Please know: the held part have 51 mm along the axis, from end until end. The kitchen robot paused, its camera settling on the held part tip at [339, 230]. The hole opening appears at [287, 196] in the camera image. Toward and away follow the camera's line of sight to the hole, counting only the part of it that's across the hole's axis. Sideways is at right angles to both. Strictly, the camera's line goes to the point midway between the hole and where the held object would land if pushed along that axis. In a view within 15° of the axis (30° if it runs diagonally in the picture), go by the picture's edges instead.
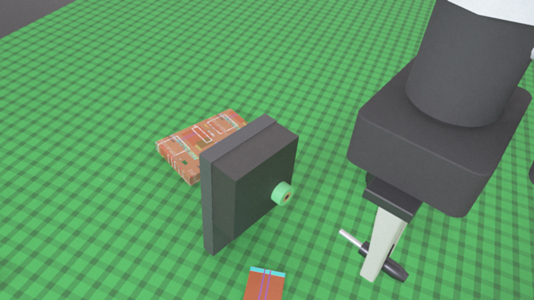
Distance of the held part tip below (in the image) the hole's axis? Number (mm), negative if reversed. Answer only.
-2.8

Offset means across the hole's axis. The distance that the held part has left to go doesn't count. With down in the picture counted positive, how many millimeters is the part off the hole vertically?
-2.8 mm

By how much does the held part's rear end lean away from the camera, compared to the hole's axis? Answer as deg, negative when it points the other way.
0

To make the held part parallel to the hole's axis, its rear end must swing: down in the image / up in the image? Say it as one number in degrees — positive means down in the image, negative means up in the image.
0
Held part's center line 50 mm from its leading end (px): [405, 278]
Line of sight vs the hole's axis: 69°
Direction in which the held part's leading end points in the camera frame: [-0.73, -0.50, 0.45]
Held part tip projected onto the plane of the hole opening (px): [289, 194]
